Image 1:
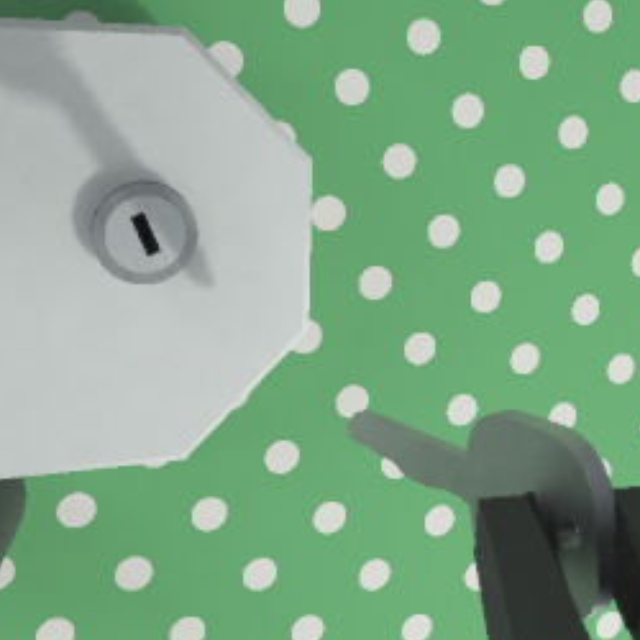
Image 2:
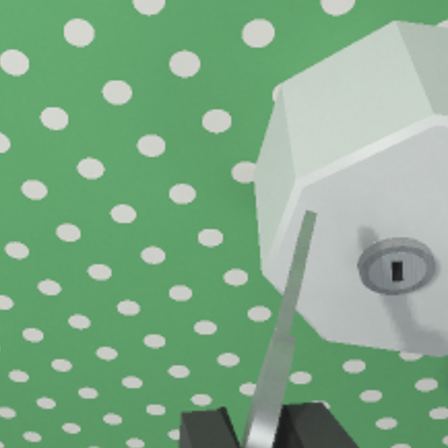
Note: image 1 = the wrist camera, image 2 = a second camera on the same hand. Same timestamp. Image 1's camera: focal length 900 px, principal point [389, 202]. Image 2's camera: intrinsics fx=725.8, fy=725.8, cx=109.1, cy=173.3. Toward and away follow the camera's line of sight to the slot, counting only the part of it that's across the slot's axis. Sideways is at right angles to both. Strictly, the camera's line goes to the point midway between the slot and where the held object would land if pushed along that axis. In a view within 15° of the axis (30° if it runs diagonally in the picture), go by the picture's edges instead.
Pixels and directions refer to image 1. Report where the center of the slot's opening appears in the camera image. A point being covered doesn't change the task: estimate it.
[145, 234]

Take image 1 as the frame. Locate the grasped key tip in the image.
[353, 428]

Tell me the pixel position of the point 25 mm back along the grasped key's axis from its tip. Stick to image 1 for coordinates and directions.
[445, 469]

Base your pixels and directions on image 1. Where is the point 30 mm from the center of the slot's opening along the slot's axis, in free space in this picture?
[162, 274]

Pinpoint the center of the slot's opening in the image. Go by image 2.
[397, 271]

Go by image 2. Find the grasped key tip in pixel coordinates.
[310, 215]

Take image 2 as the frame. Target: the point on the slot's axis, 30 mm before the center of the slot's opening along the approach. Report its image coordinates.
[426, 379]

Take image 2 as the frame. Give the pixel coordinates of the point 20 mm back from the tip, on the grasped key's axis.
[290, 295]

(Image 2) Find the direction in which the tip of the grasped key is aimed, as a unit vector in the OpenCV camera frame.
[0.35, -0.67, 0.65]

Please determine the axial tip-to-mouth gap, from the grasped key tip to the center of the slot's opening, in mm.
18.0

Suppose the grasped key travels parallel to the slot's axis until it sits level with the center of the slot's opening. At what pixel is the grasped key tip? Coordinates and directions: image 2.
[300, 156]

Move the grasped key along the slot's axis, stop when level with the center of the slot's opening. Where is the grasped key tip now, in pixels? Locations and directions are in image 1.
[324, 390]

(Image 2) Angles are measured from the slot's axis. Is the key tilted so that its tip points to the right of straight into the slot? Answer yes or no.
yes

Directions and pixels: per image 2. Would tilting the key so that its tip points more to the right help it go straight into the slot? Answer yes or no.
no

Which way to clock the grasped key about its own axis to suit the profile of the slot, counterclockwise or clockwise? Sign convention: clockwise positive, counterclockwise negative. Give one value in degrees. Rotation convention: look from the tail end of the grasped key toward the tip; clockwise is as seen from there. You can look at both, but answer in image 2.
-19.0

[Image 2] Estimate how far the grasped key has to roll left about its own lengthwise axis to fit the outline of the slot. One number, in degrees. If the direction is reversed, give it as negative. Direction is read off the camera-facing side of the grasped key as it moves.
19.0

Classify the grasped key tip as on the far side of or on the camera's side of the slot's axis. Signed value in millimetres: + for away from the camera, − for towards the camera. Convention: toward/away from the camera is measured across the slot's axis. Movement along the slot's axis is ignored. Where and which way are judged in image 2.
-40.8

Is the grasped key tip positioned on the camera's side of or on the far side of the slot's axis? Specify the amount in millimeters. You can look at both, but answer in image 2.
40.8 mm to the camera's side
